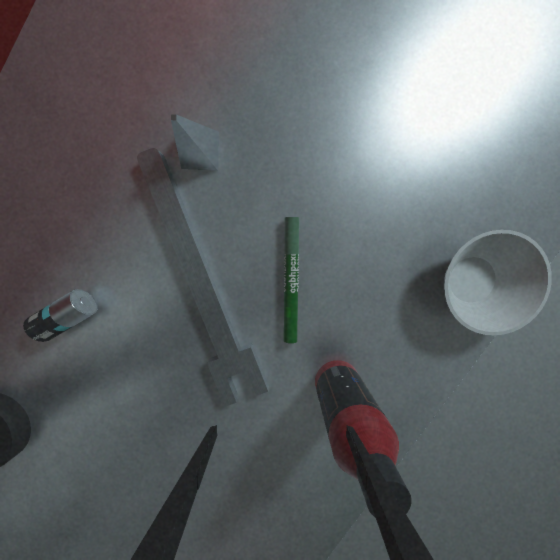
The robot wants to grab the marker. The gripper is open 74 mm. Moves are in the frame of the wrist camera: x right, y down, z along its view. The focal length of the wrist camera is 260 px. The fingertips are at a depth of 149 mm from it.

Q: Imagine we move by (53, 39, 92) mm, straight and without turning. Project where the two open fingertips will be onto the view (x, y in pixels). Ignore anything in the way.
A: (298, 414) and (377, 414)

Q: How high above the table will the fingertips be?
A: 73 mm

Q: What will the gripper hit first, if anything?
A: The bottle

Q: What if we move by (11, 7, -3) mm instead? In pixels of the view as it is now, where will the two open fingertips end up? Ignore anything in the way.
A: (235, 445) and (366, 446)

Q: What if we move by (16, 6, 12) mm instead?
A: (248, 428) and (367, 428)
